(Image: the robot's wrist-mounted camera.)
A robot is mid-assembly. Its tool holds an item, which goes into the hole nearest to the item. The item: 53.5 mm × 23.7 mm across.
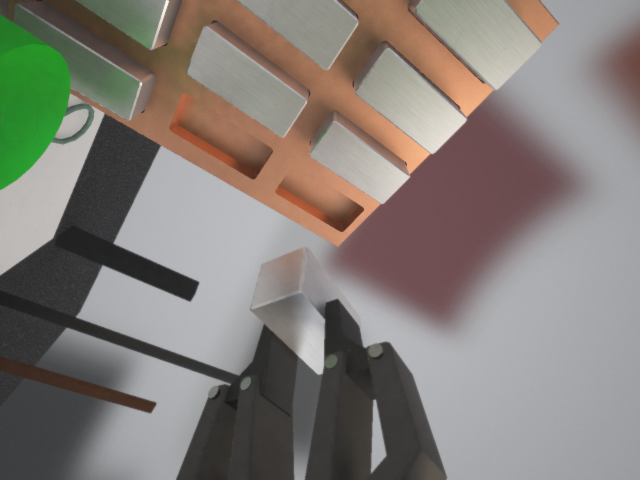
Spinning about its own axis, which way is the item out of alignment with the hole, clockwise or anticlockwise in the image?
It's out clockwise.
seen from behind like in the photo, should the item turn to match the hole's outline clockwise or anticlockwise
anticlockwise
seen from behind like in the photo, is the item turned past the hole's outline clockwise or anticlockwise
clockwise
